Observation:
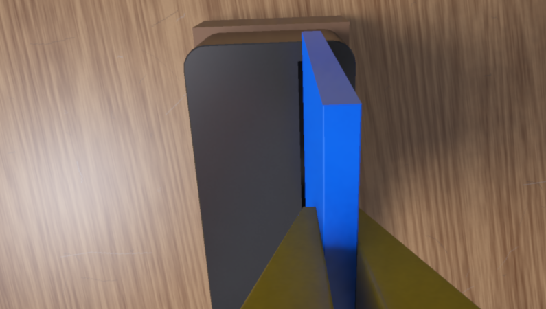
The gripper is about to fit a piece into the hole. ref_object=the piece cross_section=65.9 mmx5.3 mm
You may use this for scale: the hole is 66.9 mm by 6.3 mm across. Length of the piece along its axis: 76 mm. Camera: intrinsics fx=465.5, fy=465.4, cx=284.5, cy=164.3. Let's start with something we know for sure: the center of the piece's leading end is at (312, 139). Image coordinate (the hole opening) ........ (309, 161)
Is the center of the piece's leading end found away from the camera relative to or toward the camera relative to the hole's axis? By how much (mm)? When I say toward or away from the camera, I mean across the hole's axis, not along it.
10.0 mm toward

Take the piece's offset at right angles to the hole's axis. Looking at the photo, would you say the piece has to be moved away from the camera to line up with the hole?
Yes

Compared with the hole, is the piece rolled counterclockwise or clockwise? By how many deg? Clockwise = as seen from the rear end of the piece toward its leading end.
0°

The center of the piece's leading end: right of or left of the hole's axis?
Right

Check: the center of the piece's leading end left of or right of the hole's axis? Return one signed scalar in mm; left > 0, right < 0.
-2.0

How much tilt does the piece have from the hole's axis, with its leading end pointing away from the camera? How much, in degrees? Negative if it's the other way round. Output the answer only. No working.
-1

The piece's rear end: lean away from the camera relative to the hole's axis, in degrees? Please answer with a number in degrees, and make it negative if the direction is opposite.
1

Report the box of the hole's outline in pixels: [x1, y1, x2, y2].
[297, 60, 320, 248]

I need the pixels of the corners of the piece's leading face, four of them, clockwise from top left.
(301, 31), (320, 30), (321, 230), (306, 230)

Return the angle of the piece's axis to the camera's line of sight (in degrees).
21

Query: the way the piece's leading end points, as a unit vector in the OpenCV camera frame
[0.00, -0.40, 0.92]

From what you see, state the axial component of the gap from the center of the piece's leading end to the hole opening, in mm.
6.8

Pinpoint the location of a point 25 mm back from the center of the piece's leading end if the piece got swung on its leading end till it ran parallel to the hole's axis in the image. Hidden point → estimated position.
(318, 170)

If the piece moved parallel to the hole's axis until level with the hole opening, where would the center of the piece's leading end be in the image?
(311, 132)
